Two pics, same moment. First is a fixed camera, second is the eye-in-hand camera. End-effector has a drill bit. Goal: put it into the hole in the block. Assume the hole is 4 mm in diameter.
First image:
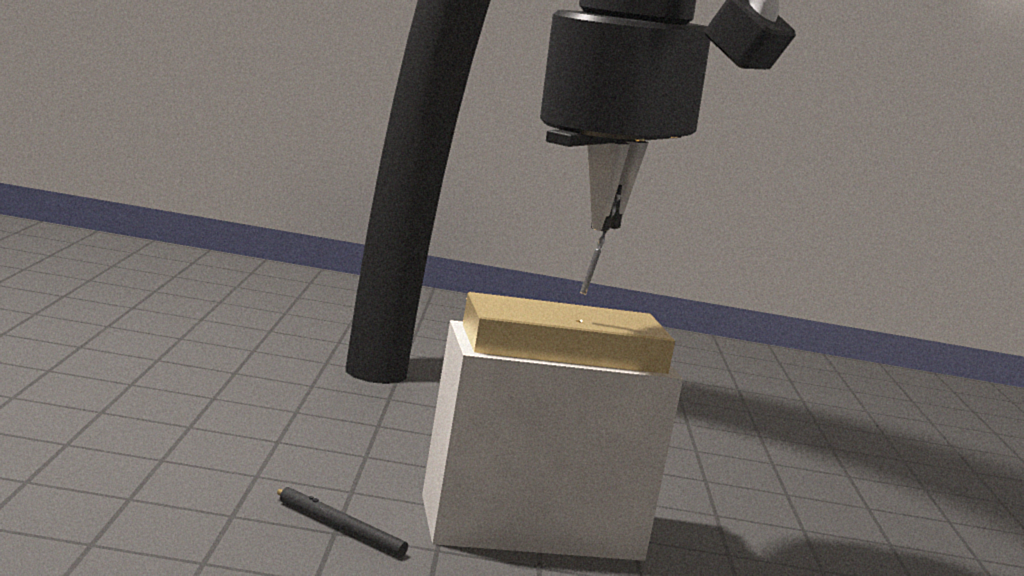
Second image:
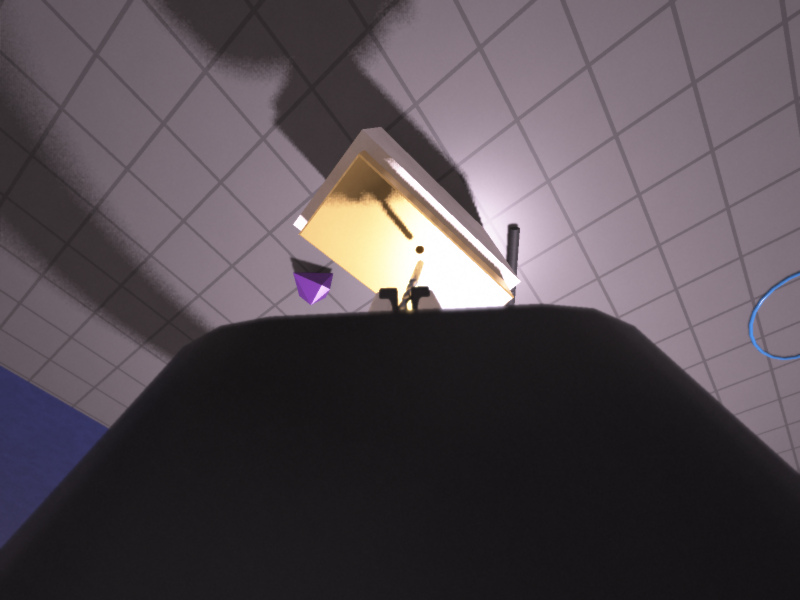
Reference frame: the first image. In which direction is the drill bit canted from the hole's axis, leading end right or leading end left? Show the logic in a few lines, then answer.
Leading end at [582, 293]
50 mm back along its center line: [614, 205]
If it were straight, that would be at [599, 202]
The difference has a component of 14.7 px right
At about 1.91 px/mm, that's 14.7 / 1.91 = 7.7 mm
Its back end leans asin(7.7 / 50) = 9° that way, so its leading end points left
Answer: Left
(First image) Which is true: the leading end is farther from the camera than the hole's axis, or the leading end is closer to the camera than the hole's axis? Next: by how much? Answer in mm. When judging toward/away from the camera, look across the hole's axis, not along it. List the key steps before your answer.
The first image: leading end at [582, 293], hole at [579, 321]
The second image: leading end at [420, 263], hole at [419, 249]
Let g be the gap along the axis, d the offset away from the first image's camera, and s the offset to the right in the first image
s ≈ -0.9 mm
In the first image it looks 14.9 mm out along the axis: 0.97 g + 0.25 d = 14.9
In the second image it looks -0.1 mm across the axis (right is positive): -0.88 d - 0.47 s = -0.1
Solving: g = 15.2 mm, d = 0.6 mm
Answer: 0.6 mm farther
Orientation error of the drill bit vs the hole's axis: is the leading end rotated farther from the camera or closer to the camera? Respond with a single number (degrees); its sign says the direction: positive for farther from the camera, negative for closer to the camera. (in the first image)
-4
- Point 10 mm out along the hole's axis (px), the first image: [582, 303]
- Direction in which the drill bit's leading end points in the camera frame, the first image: [-0.32, 0.93, 0.17]
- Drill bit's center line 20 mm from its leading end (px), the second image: [414, 278]
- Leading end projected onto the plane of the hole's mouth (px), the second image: [419, 251]
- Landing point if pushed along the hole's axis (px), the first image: [577, 320]
